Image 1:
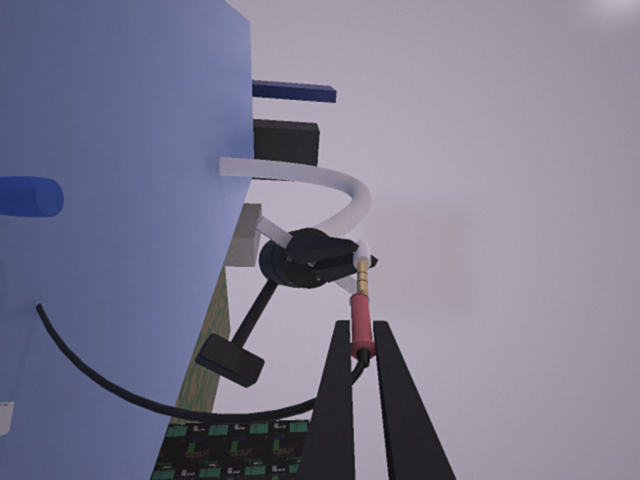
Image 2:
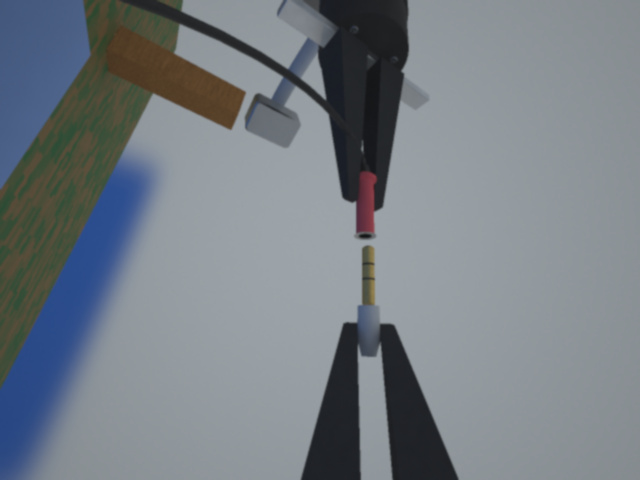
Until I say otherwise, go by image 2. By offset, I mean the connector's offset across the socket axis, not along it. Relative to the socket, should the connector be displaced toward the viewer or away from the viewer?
Toward the viewer
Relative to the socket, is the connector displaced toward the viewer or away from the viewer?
Away from the viewer
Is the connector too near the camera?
No
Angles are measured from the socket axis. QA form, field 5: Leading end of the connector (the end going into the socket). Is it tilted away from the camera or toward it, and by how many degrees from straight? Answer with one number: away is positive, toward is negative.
-4°
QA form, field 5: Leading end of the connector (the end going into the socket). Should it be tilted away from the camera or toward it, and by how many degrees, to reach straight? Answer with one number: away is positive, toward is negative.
4°
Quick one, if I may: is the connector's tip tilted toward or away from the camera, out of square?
Toward
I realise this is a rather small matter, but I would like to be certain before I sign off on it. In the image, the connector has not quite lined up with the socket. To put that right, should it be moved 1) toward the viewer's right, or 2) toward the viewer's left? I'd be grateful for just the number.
2
